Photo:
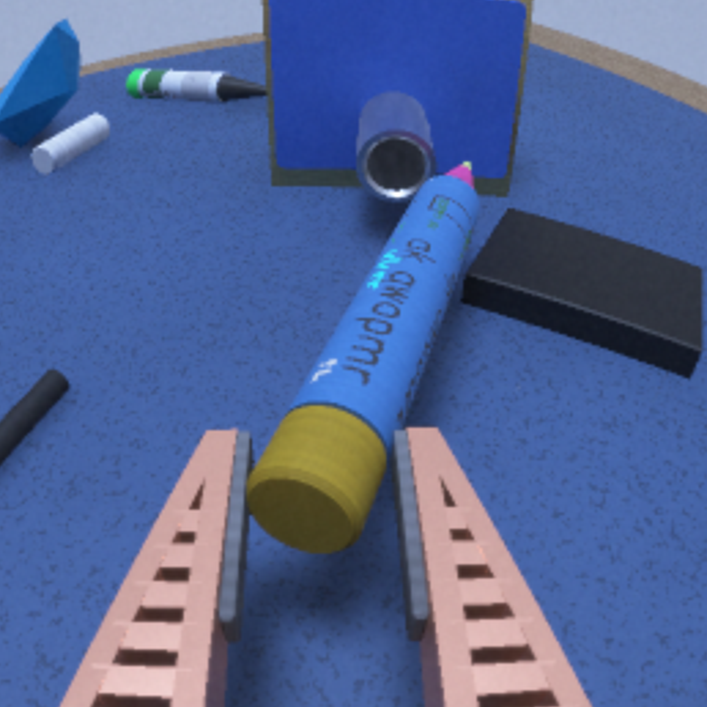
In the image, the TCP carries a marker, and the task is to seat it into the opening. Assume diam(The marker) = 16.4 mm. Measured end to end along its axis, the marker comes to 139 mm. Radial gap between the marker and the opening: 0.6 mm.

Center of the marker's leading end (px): (467, 163)
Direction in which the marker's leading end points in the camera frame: [0.34, -0.68, 0.65]
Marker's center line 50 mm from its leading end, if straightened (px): (492, 242)
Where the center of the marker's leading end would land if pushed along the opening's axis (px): (466, 162)
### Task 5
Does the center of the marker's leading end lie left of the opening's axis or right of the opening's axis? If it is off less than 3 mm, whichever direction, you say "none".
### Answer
Right
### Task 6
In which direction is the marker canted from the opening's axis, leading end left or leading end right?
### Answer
Right
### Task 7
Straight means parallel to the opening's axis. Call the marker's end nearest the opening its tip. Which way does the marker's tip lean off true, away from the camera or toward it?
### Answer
Away
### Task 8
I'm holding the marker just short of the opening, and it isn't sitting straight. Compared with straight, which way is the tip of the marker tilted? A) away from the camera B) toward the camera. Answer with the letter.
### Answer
A
